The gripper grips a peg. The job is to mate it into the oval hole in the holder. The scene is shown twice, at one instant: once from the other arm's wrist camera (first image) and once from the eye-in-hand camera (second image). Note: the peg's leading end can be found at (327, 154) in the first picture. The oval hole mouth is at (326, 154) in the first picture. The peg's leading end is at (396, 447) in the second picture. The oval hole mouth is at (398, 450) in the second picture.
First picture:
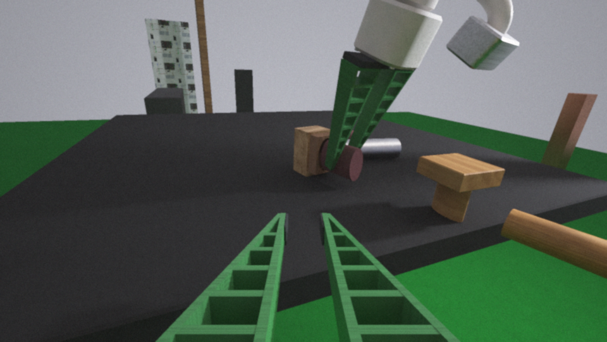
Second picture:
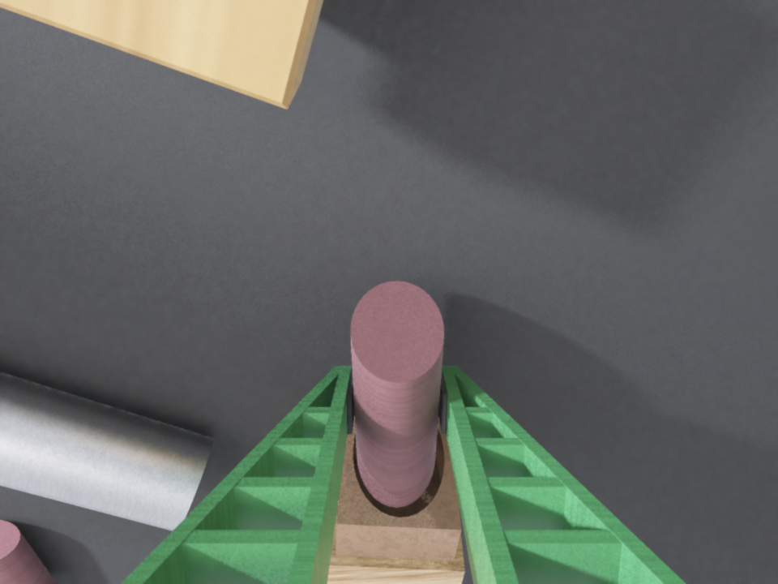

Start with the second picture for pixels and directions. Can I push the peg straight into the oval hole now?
No. Swing the peg's tail end 4° right, pivoting on its leading end. Then guide it straight in.

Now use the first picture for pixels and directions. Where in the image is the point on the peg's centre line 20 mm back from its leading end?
(339, 159)

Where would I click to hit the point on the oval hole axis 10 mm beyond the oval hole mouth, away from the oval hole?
(331, 156)

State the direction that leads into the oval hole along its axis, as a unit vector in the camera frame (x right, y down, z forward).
[-0.59, -0.32, 0.74]

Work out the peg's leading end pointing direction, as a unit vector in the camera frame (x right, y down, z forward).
[-0.65, -0.30, 0.70]

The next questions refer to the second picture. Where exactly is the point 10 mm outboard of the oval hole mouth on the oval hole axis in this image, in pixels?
(401, 427)

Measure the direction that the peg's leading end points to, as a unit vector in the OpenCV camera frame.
[0.00, 0.82, 0.57]

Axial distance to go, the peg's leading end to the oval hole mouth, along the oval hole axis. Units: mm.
1.0 mm

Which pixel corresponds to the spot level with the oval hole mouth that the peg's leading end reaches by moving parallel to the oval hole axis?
(395, 449)

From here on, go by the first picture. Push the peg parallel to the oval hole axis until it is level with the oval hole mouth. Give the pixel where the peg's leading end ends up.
(326, 154)

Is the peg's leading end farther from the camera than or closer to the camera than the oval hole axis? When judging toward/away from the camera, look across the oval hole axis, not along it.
farther

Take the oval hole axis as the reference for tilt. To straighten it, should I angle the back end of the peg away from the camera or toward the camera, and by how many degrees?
Toward the camera, 4 degrees

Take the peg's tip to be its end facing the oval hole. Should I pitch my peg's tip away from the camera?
Yes.
